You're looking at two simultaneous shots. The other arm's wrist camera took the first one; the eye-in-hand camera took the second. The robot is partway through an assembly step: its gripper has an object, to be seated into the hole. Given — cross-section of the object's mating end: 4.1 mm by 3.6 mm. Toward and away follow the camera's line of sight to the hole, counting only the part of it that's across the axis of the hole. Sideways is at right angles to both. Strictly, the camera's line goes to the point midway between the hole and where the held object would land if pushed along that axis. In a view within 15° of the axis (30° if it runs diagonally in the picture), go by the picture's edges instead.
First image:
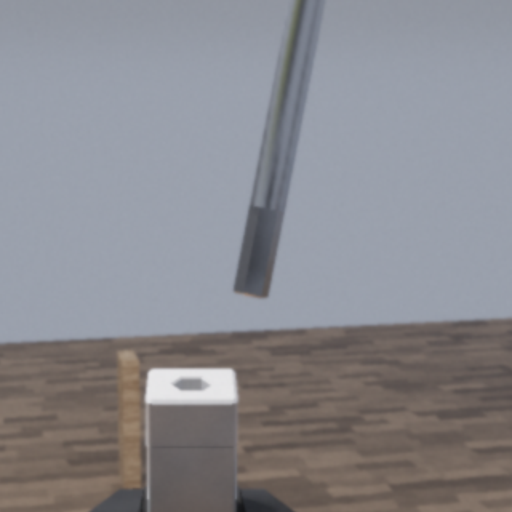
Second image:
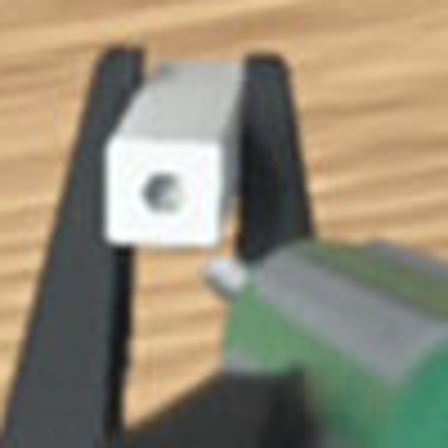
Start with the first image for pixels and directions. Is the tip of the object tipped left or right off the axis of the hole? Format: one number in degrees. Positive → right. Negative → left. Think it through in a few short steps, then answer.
Tip at (250, 295)
30 mm back along its center line: (300, 32)
If it were straight, that would be at (255, 22)
The difference has a component of 49.5 px right
At about 9.27 px/mm, that's 49.5 / 9.27 = 5.3 mm
Its back end leans asin(5.3 / 30) = 10° that way, so its tip points left
So: -10

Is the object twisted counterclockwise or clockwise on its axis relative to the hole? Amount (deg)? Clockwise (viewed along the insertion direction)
counterclockwise, 1°

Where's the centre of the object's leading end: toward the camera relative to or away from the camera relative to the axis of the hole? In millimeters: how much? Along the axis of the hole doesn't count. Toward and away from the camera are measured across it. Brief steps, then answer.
The first image: tip at (250, 295), hole at (192, 383)
The second image: tip at (219, 274), hole at (164, 194)
Let g be the gap along the axis, d the offset away from the first image's camera, and s the offset to the right in the first image
s ≈ 6.7 mm
In the first image it looks 9.9 mm out along the axis: 0.92 g + 0.39 d - 0.01 s = 9.9
In the second image it looks 4.7 mm out along the axis: 0.3 g - 0.9 d - 0.32 s = 4.7
Solving: g = 12.3 mm, d = -3.5 mm
So: toward, 3.5 mm

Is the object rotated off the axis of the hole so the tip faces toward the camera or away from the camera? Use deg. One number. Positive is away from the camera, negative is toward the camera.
-15

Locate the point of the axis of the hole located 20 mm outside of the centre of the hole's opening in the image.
(192, 222)

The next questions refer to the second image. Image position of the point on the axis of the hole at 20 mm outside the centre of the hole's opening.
(137, 256)

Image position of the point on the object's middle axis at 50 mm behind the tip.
(283, 317)

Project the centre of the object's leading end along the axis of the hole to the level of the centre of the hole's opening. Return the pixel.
(232, 235)

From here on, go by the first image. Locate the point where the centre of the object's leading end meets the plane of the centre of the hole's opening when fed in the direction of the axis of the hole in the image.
(248, 396)

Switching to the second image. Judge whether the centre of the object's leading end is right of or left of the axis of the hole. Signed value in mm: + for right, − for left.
7.5

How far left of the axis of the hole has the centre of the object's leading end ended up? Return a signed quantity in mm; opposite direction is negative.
-7.5
